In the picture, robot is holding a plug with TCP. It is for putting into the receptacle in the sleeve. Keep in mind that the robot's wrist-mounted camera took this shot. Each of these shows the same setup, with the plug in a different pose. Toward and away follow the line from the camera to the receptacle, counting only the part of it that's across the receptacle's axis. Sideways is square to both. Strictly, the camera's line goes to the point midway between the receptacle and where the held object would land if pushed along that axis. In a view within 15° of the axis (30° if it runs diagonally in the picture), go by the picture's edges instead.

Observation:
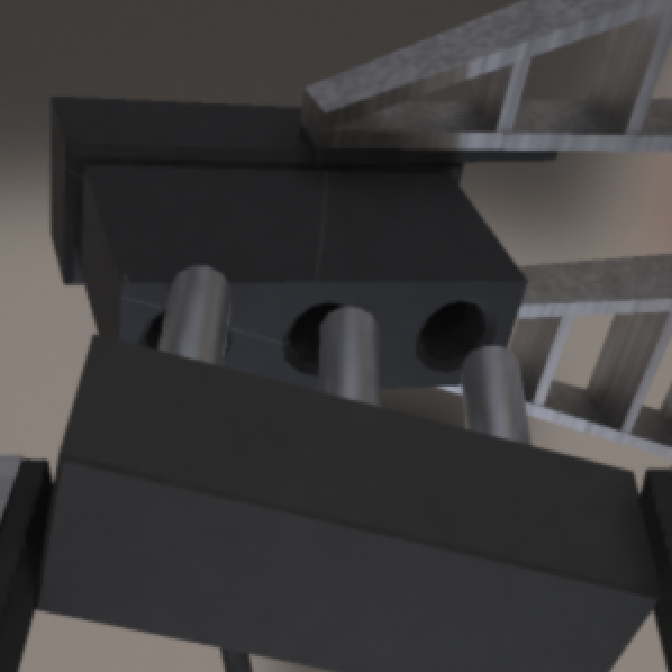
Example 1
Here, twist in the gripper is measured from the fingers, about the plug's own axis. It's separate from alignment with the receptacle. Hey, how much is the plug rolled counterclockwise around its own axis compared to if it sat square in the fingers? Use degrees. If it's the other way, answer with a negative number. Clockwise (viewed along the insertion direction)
-16
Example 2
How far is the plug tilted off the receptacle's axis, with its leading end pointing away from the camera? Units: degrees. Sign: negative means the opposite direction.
9
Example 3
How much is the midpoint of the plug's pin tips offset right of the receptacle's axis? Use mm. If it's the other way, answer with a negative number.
1.9
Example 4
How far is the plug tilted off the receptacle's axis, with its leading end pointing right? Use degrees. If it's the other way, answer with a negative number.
15
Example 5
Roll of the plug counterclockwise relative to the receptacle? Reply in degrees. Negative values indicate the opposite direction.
-7
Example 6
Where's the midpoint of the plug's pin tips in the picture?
[349, 332]
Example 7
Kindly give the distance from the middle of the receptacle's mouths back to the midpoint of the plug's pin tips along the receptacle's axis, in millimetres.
4.5 mm

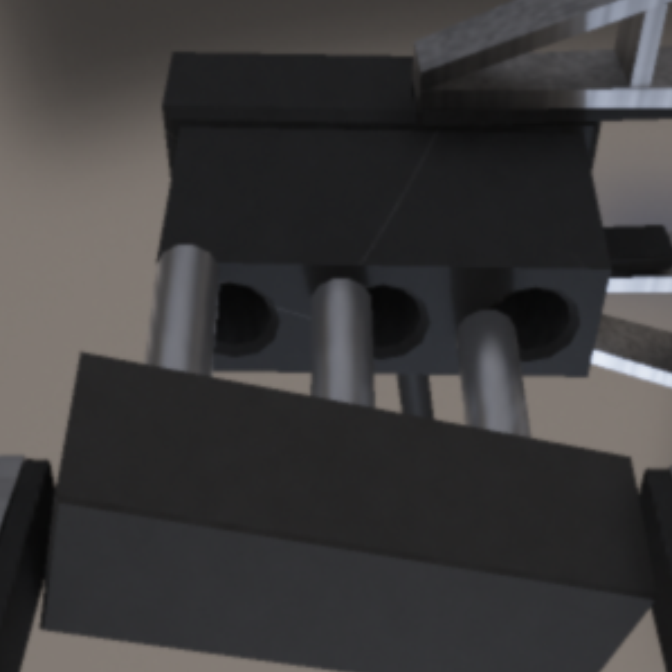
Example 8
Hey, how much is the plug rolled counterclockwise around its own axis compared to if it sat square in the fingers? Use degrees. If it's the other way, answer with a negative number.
-15
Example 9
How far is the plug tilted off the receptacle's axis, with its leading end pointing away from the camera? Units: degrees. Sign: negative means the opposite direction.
-1
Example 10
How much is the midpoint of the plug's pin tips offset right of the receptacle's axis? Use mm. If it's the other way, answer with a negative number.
-3.2
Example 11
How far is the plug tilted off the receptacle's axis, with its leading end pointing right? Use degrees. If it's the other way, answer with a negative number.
-1
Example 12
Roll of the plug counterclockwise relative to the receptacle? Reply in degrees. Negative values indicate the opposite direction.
-15
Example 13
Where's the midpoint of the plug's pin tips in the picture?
[341, 303]
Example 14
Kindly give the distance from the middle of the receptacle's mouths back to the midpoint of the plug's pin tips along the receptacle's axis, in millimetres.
0.5 mm

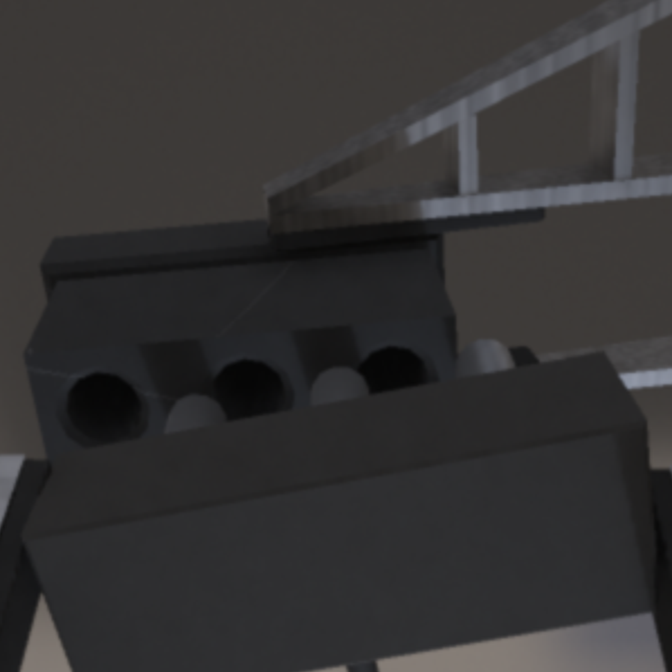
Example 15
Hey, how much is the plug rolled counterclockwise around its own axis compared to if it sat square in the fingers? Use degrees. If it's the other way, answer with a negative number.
12
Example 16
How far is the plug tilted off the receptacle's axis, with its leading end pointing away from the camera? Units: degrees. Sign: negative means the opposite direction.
2
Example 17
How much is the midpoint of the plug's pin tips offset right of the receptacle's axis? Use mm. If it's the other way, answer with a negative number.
7.5
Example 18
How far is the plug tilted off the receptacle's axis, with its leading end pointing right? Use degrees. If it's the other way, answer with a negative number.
2
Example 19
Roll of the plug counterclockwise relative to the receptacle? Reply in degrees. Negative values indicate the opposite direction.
7
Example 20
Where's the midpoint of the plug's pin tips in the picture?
[339, 394]
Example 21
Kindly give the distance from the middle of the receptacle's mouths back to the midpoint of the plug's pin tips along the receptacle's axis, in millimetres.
0.6 mm

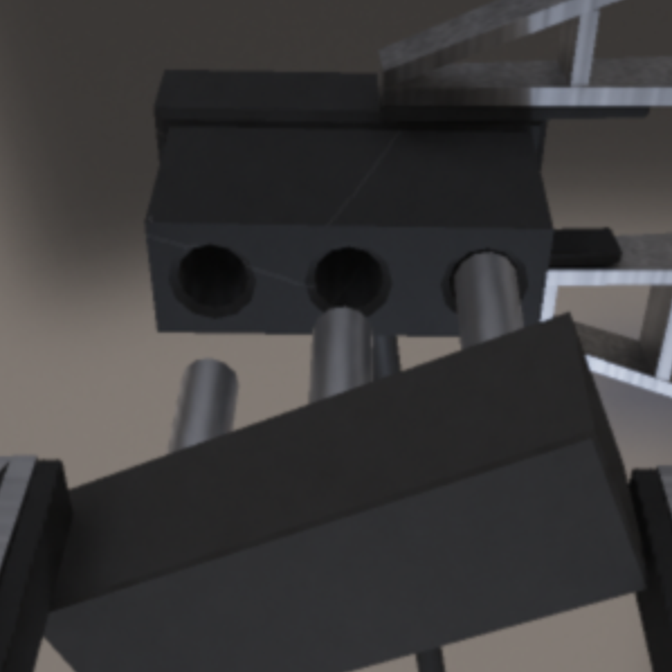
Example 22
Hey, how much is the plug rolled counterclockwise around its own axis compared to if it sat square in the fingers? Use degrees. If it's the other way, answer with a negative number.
25
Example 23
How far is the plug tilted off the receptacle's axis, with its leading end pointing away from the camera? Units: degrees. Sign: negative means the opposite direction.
0
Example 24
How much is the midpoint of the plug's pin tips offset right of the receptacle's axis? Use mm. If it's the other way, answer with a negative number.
-0.4
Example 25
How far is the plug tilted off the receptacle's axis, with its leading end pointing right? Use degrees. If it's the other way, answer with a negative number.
1
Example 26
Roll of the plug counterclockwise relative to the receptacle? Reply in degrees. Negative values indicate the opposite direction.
25
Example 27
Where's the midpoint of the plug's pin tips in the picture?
[342, 333]
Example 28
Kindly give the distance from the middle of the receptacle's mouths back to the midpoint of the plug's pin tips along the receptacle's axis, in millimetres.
11.8 mm

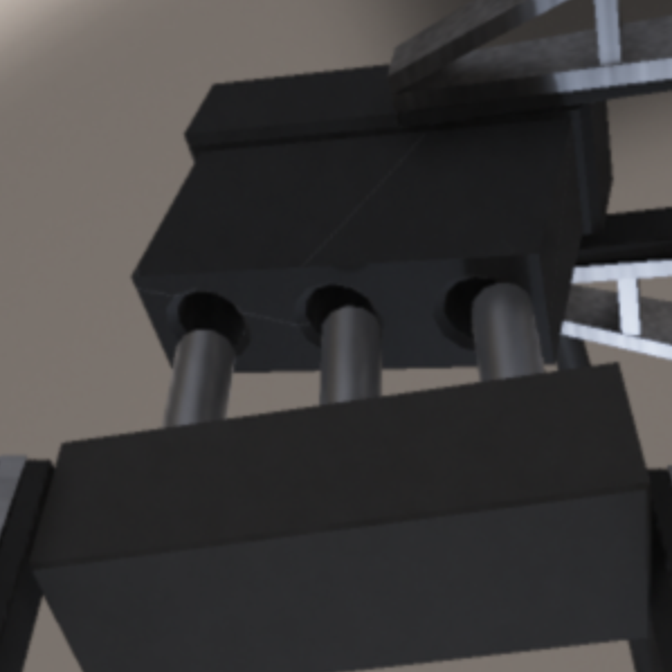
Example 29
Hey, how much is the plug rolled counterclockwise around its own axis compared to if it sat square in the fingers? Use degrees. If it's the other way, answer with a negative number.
11
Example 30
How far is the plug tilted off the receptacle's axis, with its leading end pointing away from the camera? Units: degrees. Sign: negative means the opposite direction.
11
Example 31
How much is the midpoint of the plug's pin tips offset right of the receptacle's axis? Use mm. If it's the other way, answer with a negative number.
1.3
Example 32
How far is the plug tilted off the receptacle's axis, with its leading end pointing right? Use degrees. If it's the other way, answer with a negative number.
-11
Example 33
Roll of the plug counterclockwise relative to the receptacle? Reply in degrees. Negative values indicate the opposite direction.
-3
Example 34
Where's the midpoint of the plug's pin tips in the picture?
[351, 332]
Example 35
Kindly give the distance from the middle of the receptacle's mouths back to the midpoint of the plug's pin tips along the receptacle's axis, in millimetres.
3.8 mm

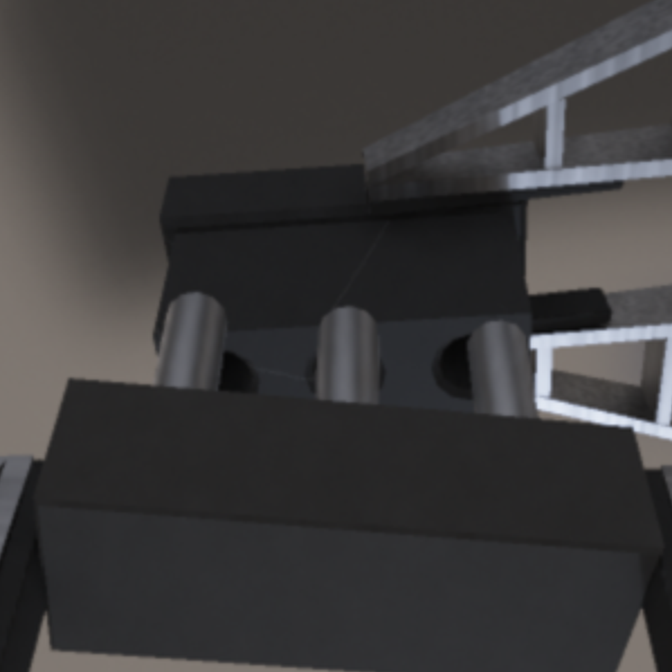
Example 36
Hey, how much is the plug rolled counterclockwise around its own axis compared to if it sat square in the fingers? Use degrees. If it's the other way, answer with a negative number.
-5
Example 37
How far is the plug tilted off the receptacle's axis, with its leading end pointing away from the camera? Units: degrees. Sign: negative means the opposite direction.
0
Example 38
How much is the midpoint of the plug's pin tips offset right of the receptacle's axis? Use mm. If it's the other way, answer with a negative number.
0.2
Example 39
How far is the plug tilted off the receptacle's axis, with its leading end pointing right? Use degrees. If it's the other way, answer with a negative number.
0
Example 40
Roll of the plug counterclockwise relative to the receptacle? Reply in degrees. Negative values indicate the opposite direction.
-10
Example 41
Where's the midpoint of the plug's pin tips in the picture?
[348, 332]
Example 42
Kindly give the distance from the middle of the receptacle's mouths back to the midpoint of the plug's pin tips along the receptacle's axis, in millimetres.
12.6 mm

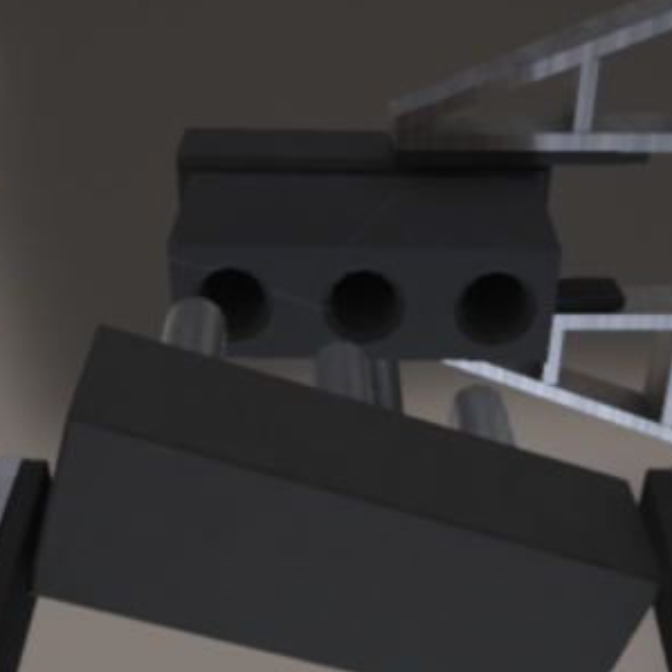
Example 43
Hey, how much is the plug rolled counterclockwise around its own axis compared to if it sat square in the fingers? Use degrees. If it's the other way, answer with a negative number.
-18
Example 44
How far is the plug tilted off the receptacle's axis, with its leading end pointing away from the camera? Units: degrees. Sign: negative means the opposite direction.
1
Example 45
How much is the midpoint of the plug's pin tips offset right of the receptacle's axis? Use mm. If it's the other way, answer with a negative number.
-1.9
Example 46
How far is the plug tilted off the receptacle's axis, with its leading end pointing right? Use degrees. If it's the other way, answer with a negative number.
-2
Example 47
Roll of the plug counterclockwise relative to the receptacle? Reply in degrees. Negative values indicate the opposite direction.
-18
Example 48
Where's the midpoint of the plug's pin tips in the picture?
[340, 369]
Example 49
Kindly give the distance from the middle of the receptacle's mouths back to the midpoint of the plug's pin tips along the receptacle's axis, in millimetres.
13.9 mm

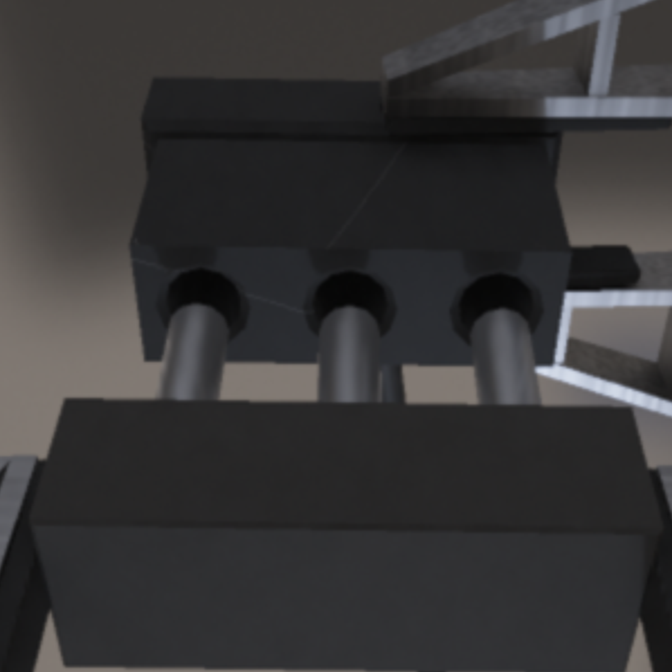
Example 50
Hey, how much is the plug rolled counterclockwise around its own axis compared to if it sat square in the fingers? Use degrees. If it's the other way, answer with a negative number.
0
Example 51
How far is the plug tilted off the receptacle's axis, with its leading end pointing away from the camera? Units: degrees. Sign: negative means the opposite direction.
0
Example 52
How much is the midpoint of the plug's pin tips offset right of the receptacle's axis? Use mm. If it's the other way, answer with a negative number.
0.0
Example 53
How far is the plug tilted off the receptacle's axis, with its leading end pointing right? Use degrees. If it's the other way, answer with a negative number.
0
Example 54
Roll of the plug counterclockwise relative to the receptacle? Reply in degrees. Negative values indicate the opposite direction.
0
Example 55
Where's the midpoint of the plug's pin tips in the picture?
[349, 332]
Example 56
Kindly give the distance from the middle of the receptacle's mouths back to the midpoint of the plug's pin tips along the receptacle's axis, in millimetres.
3.5 mm
